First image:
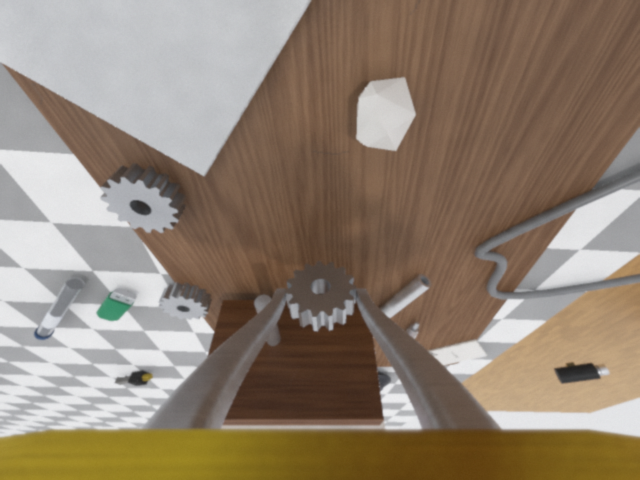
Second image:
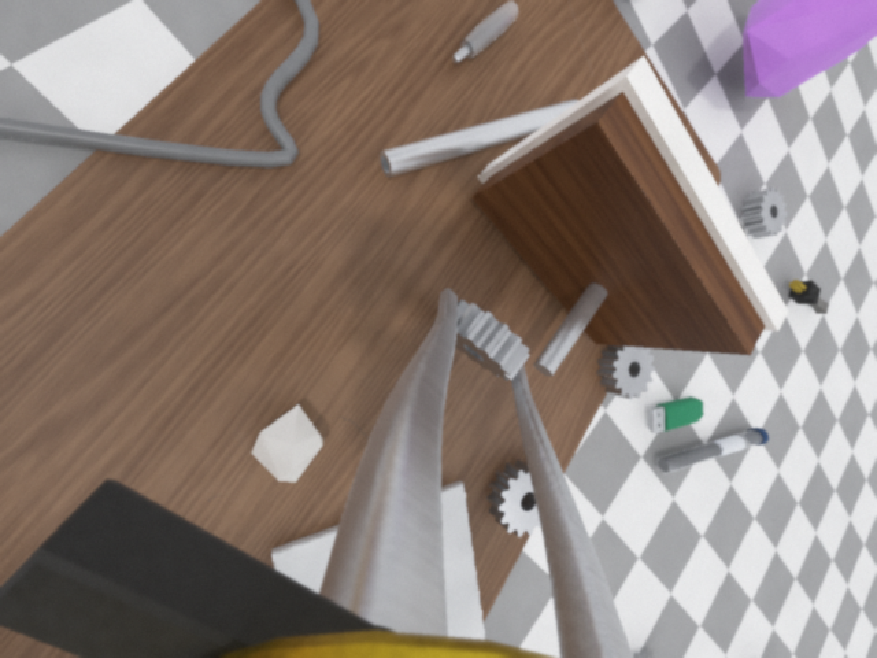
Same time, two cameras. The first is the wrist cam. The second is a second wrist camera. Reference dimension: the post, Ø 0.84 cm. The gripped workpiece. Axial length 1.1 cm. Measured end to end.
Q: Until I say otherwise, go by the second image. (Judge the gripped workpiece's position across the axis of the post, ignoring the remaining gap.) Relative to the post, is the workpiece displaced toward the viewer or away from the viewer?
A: Toward the viewer

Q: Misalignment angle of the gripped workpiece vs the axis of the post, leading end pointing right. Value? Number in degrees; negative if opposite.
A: 1

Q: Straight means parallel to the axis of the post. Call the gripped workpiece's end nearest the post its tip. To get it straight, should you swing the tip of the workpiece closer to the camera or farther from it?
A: farther

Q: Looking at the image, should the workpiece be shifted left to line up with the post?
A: No
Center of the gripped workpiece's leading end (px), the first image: (321, 300)
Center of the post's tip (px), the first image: (262, 301)
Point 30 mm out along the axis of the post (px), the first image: (252, 264)
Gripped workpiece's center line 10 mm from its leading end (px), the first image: (320, 287)
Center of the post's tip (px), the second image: (542, 369)
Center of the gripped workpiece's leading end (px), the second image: (491, 329)
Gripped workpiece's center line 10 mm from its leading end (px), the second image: (475, 351)
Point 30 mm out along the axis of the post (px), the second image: (499, 432)
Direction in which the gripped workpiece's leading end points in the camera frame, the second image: [0.61, -0.77, 0.16]
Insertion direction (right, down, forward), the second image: [0.61, -0.75, 0.26]
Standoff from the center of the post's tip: 4.5 mm
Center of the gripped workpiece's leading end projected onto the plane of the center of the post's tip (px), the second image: (498, 319)
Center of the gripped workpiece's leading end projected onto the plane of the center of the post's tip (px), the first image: (321, 305)

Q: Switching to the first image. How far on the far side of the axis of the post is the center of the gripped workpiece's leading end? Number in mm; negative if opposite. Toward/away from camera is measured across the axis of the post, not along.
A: -7.8

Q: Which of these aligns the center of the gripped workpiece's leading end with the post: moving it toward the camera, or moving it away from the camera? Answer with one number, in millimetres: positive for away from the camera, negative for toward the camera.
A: 7.8
